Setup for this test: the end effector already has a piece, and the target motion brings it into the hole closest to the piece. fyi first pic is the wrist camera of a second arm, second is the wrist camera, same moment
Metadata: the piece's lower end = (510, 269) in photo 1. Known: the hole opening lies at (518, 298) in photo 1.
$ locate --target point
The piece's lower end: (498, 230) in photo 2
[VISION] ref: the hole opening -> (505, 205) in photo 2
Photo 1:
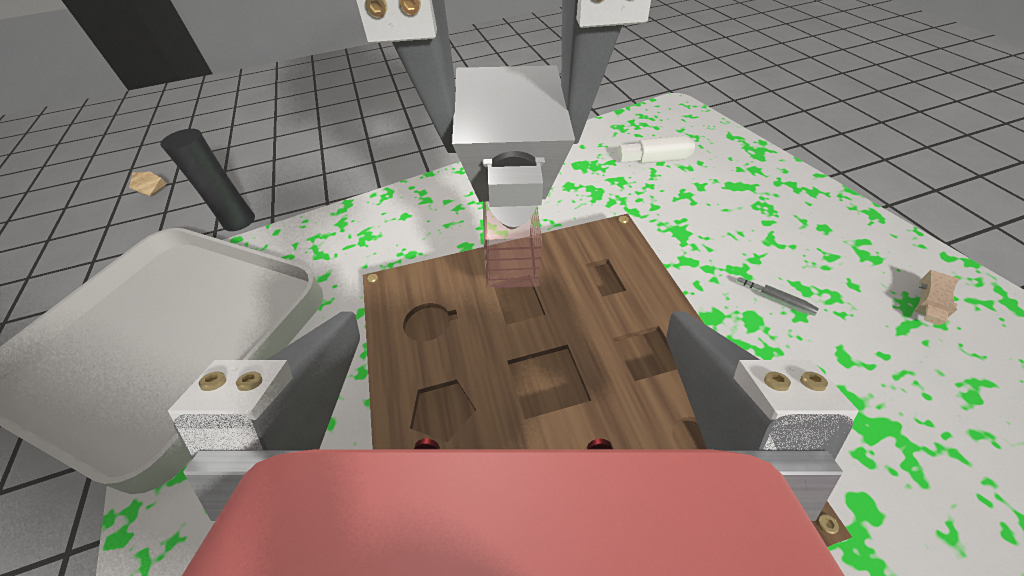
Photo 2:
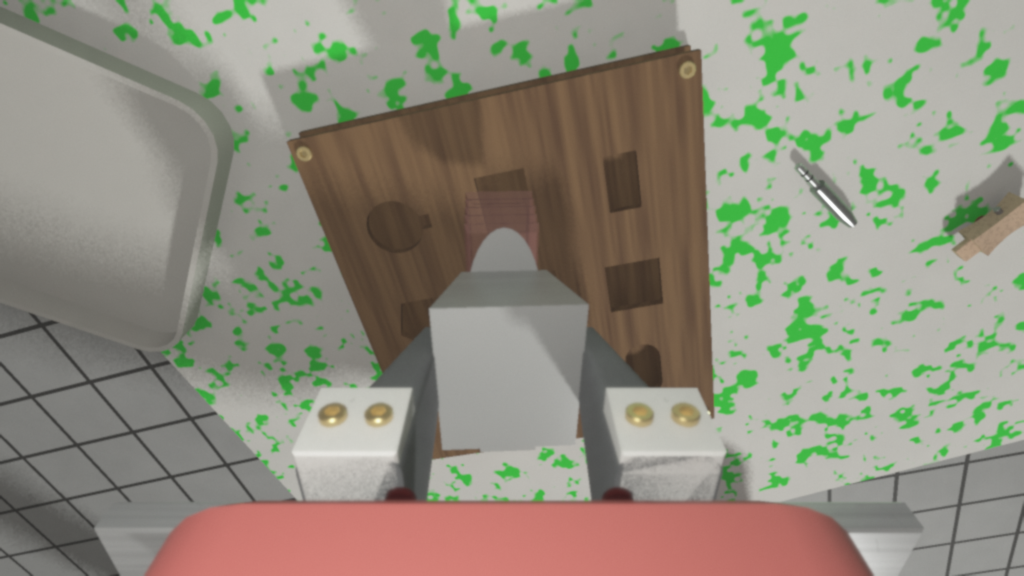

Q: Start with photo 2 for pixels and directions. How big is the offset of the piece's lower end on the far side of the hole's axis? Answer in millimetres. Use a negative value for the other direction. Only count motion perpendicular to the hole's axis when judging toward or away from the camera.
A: 0.9
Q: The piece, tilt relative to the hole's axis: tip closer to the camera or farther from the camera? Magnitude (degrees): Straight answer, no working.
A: Closer, 2°
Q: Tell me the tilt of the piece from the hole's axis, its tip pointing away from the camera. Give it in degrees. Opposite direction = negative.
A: -2
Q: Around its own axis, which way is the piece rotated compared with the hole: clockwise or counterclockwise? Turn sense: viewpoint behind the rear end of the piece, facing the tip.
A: Clockwise
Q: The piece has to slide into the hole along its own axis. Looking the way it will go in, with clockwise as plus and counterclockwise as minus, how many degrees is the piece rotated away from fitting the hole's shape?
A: +12°
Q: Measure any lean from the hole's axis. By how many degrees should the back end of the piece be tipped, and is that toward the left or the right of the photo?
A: 4°, toward the left.
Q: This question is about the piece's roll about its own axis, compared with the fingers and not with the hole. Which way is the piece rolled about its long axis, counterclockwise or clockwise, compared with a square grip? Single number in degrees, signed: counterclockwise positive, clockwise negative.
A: 0
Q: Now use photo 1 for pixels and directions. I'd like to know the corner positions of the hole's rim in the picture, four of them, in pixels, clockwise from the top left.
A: (492, 283), (529, 274), (545, 314), (506, 324)
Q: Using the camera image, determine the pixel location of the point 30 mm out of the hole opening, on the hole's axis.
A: (515, 258)
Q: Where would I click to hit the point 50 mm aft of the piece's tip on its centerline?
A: (510, 186)
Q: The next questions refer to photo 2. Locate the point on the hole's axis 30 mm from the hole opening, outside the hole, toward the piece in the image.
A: (504, 235)
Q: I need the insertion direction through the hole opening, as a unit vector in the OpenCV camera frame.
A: [0.01, -0.50, 0.87]
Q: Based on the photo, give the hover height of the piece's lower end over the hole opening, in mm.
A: 23.4 mm
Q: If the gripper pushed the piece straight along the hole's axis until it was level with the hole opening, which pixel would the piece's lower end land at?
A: (499, 207)
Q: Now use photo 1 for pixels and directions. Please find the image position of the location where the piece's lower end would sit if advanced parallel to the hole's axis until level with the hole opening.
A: (513, 300)
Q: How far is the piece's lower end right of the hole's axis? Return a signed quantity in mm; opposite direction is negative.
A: -2.6
